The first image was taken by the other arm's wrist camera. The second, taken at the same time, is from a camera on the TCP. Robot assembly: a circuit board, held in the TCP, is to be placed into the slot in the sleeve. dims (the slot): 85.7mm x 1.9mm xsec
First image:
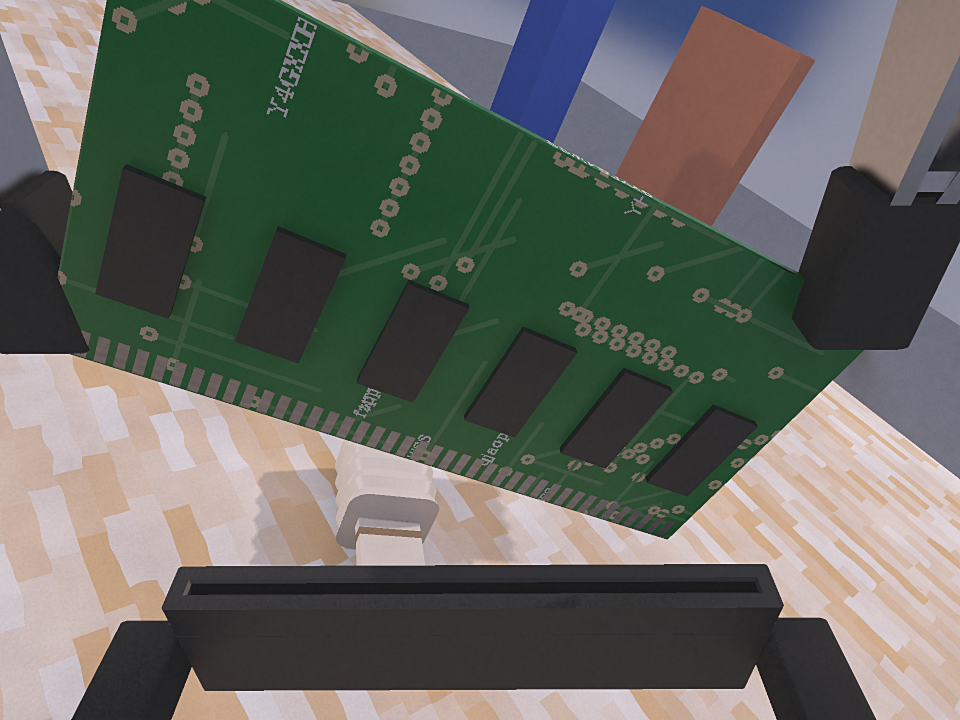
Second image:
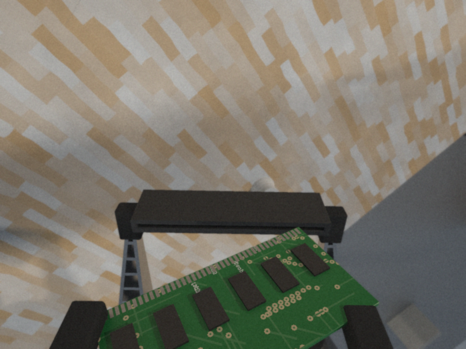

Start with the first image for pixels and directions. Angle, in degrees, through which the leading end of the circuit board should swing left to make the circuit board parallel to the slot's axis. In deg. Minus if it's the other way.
-28
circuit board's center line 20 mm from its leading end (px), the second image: [233, 306]
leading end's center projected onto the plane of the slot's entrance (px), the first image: [419, 572]
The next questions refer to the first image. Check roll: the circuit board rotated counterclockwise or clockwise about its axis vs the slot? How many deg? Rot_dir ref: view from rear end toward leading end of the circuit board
4° counterclockwise
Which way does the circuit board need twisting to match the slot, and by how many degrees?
Clockwise, 4°
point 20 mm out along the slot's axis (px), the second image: [230, 261]
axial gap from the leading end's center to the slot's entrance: 25.2 mm
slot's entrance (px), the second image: [231, 227]
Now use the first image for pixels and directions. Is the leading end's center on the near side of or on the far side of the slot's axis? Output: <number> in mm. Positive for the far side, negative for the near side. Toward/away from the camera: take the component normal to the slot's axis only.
3.3
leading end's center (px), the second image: [209, 266]
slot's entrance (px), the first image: [472, 586]
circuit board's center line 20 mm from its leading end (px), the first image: [478, 342]
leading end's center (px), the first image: [407, 455]
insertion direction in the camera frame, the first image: [0.01, 0.80, 0.60]
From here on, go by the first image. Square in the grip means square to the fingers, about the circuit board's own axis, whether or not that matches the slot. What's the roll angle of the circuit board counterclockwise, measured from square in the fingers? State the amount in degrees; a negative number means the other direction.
5
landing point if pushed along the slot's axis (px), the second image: [213, 223]
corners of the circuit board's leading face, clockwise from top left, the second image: [99, 312], [294, 228], [294, 231], [101, 315]
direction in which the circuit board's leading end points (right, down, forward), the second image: [-0.47, -0.46, 0.76]
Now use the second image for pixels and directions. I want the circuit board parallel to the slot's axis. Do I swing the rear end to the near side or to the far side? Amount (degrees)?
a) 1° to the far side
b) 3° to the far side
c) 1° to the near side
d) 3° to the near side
b
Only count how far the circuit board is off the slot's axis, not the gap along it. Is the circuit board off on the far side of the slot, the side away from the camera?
No
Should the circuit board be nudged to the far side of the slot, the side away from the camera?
Yes
